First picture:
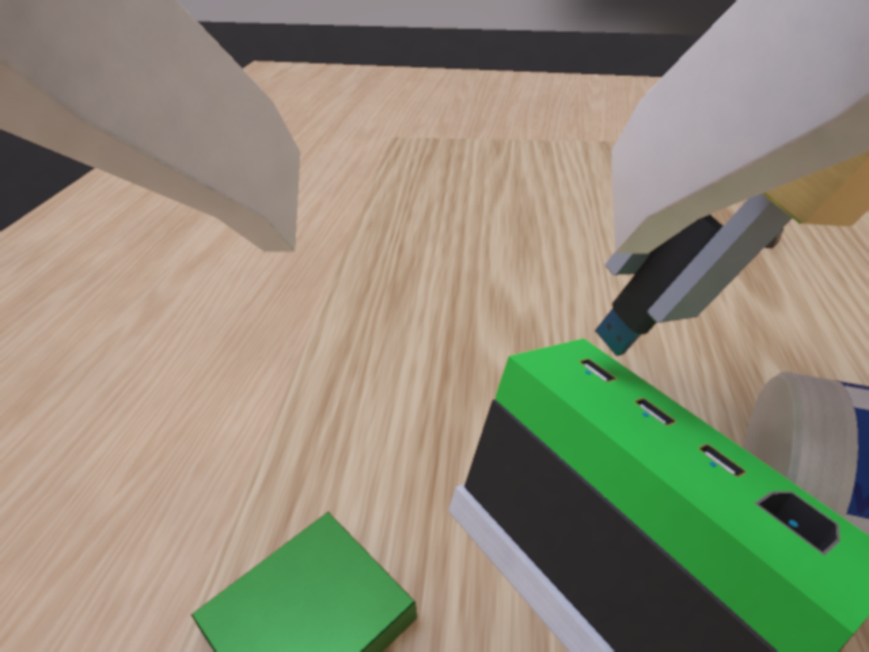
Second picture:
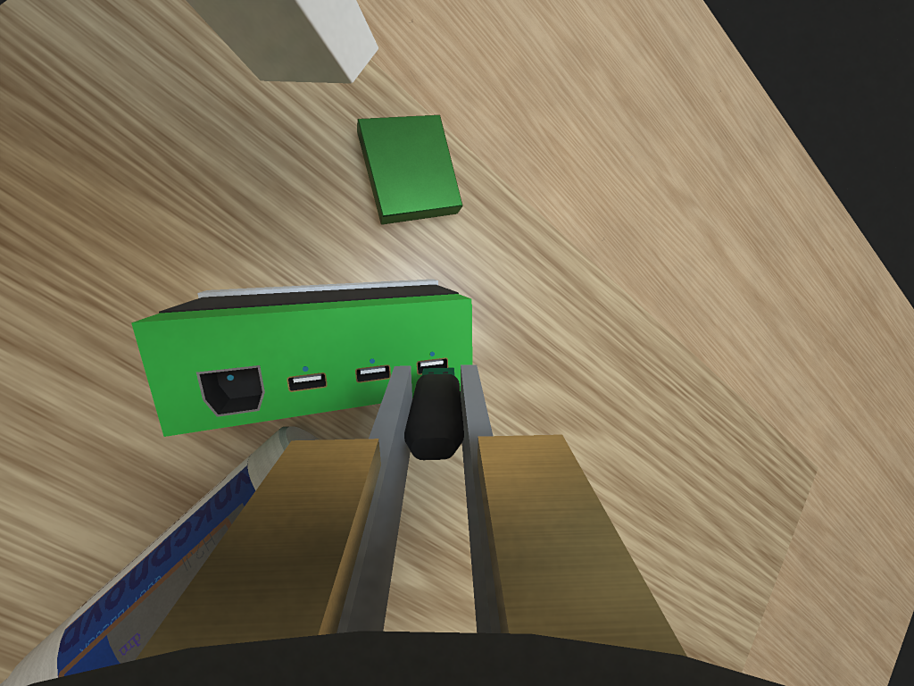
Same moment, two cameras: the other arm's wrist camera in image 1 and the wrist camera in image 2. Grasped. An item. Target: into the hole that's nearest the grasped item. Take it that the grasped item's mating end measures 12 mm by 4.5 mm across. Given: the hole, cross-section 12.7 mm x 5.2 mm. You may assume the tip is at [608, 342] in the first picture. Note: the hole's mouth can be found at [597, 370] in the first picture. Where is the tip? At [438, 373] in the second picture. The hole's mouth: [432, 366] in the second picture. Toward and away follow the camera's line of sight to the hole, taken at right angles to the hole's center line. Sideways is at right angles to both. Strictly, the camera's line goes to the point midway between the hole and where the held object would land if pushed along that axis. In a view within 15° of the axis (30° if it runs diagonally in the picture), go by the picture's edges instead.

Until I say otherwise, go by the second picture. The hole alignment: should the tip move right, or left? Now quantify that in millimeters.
right, 0.5 mm
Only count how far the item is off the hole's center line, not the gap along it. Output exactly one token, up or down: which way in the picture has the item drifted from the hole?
up
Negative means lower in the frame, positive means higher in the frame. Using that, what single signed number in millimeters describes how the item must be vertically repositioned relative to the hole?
-1.0 mm
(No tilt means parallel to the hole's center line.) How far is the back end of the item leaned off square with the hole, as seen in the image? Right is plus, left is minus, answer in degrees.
-16.7°
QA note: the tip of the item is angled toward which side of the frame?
Right
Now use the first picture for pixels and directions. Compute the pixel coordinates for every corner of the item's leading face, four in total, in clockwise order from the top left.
[593, 330], [601, 328], [624, 354], [616, 357]
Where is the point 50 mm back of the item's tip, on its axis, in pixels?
[705, 227]
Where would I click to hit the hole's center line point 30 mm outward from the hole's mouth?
[629, 294]
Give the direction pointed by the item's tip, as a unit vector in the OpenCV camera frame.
[-0.36, 0.67, 0.64]
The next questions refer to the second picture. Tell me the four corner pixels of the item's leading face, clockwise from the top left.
[423, 368], [454, 367], [454, 378], [423, 379]
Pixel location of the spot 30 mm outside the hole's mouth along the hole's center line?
[454, 393]
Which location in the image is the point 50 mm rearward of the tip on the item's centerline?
[433, 443]
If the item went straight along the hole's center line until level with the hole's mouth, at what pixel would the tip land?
[431, 364]
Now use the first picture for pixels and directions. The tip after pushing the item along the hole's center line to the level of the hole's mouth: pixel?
[596, 371]
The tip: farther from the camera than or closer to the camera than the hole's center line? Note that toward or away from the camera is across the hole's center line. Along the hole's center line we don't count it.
closer
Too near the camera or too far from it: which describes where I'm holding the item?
Too near the camera.
